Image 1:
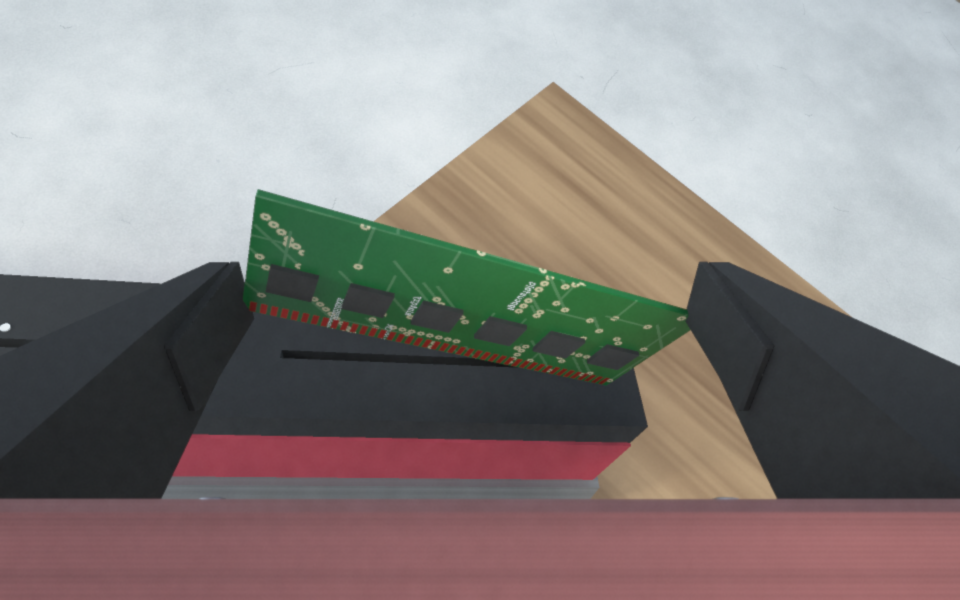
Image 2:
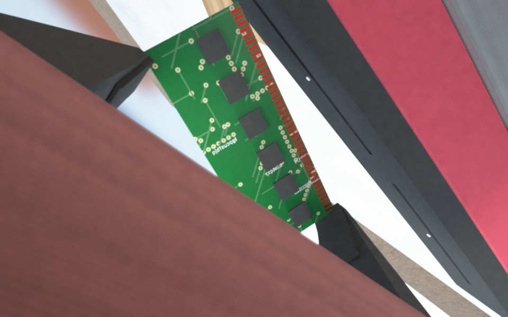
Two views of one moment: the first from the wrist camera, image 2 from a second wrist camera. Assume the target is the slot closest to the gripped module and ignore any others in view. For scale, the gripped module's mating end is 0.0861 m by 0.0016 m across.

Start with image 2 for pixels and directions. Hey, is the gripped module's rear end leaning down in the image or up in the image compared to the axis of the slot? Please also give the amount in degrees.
Up, 13 degrees
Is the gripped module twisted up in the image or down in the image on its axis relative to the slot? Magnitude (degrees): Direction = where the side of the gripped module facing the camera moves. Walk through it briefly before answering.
Across its leading end, its midline runs from (241, 8) to (332, 205)
Matched to the slot, that would run from (240, 9) to (334, 207)
So it's rolled about 2° down in the image
=> Down, 2 degrees
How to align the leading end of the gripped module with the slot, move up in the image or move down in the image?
Up
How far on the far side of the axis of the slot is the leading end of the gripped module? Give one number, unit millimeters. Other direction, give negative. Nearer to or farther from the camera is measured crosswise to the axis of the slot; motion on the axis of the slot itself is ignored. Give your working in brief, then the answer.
Image 2: leading end at (293, 120), slot at (312, 77)
Image 1: leading end at (445, 349), slot at (453, 361)
Let g be the gap along the axis, d the offset away from image 2's camera, and s the offset downward in image 2
s ≈ 6.3 mm
In image 2 it looks 15.1 mm out along the axis: 0.94 g + 0.34 d - 0.01 s = 15.1
In image 1 it looks 2.1 mm out along the axis: 0.5 g + 0.74 d - 0.46 s = 2.1
Solving: g = 18.1 mm, d = -5.5 mm
=> -5.5
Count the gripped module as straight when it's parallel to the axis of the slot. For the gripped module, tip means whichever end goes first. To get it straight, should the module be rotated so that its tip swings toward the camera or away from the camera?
Toward the camera
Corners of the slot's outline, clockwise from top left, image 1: (287, 350), (605, 363), (607, 371), (285, 358)
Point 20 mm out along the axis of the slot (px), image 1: (464, 319)
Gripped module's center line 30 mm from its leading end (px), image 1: (504, 276)
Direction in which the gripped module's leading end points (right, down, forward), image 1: [-0.39, 0.50, 0.77]
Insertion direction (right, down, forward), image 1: [-0.15, 0.57, 0.81]
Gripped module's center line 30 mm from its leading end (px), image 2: (223, 163)
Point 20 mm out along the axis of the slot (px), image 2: (275, 114)
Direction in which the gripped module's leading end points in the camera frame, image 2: [0.85, -0.52, 0.11]
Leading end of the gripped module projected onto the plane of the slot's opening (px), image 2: (328, 86)
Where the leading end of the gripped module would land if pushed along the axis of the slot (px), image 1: (436, 385)
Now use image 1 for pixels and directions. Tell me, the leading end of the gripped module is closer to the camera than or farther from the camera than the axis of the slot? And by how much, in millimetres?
Closer, 7.9 mm
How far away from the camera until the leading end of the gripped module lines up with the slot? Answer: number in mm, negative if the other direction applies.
+7.9
